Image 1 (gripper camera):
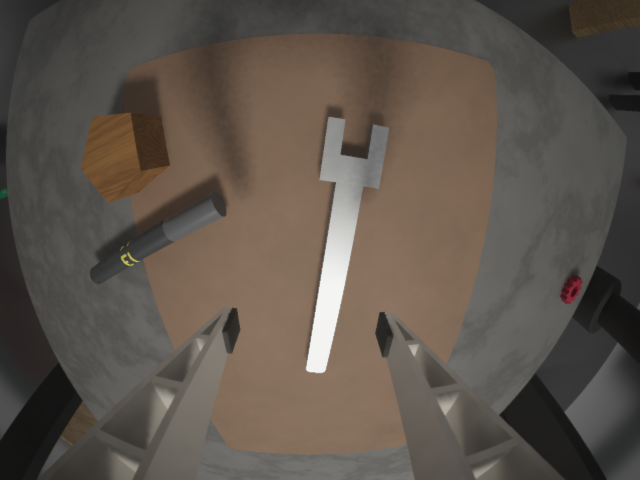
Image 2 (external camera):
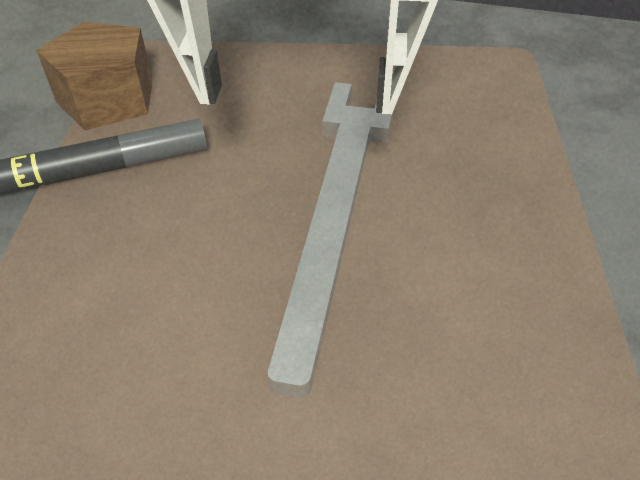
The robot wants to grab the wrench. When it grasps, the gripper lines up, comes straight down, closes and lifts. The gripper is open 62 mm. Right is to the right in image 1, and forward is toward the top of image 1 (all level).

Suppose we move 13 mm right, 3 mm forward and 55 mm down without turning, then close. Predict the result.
It's held firmly, and lifts cleanly.

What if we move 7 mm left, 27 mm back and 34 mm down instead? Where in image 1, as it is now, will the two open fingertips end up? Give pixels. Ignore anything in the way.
(247, 319) and (348, 323)

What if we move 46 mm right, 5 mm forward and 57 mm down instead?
(332, 257) and (423, 259)
